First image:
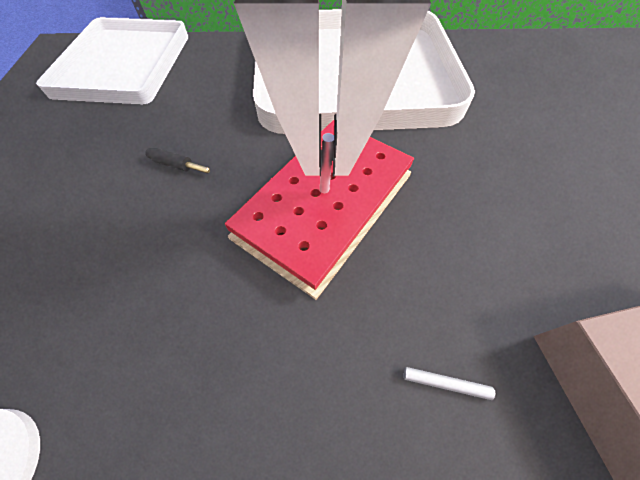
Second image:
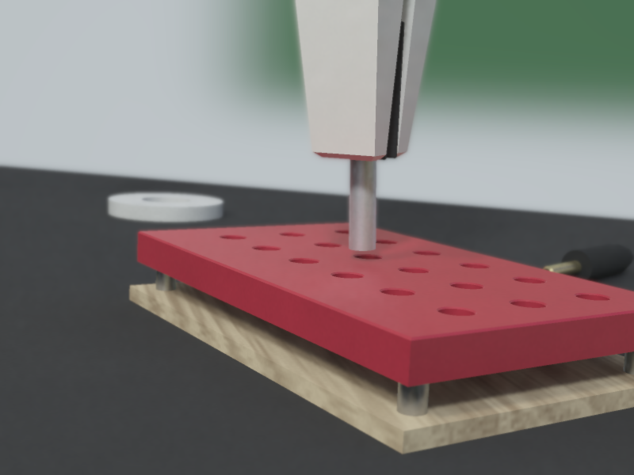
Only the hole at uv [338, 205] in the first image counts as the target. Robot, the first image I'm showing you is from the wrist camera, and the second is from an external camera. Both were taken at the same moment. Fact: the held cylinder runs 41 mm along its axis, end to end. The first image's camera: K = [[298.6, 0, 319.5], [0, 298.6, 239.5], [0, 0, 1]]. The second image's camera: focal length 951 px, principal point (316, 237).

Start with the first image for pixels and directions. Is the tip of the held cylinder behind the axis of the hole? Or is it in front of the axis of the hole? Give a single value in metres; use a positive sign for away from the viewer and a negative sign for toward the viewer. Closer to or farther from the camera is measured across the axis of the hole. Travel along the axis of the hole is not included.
0.0098
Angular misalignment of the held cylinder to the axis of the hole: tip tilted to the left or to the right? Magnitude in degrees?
left, 2°
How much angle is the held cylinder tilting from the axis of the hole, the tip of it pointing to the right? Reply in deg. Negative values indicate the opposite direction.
-2
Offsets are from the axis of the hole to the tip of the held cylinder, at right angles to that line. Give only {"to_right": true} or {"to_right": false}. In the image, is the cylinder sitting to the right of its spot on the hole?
{"to_right": false}
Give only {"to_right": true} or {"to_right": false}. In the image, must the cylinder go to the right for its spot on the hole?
{"to_right": true}
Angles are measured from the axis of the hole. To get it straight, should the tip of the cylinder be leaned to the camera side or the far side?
Lean it 2° to the camera side.
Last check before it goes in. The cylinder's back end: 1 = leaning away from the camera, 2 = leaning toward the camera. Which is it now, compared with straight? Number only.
2
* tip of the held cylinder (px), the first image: (324, 189)
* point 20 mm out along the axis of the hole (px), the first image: (340, 183)
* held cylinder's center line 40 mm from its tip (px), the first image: (328, 139)
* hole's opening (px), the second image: (304, 260)
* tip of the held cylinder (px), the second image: (362, 248)
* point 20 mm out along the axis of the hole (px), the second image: (308, 169)
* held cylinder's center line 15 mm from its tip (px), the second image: (363, 181)
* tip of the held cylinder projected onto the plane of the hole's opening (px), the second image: (361, 260)
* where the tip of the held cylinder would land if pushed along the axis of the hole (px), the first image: (324, 192)
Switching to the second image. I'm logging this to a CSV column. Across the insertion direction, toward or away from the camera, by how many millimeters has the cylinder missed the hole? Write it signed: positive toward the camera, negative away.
-4.1
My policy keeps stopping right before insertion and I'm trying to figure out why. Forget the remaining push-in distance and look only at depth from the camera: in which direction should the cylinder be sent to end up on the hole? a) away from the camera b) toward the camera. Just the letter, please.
b
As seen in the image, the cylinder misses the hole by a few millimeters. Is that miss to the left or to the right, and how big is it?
To the right, 12.6 mm
